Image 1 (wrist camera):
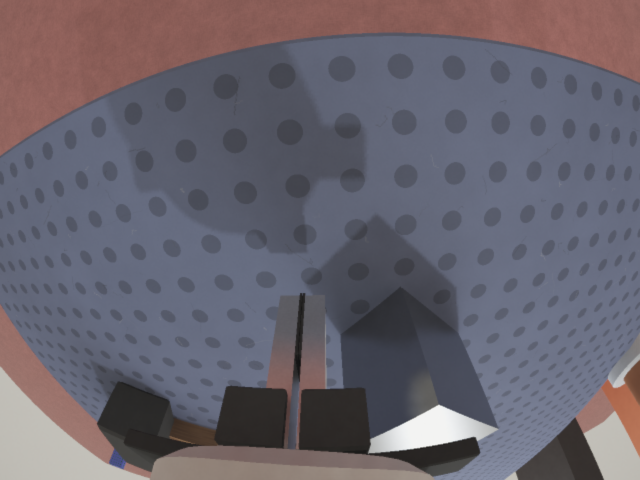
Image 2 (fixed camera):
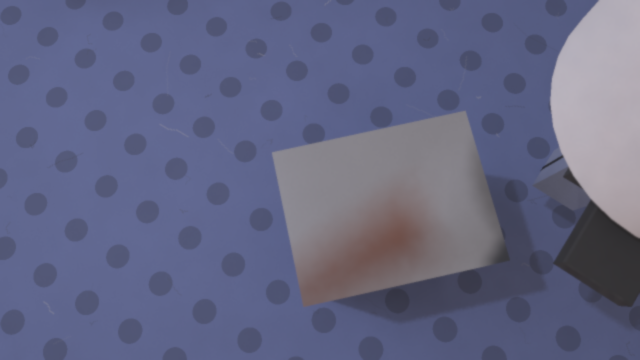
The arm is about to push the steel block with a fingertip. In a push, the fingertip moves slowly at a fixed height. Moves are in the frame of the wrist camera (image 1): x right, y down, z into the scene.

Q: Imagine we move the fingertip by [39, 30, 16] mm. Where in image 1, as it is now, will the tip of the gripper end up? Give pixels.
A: [385, 357]

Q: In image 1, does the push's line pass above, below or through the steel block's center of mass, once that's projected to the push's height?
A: Through it

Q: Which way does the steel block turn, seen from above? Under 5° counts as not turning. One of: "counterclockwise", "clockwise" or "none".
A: none

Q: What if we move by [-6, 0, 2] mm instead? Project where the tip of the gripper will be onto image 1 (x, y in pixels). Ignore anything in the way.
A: [290, 307]
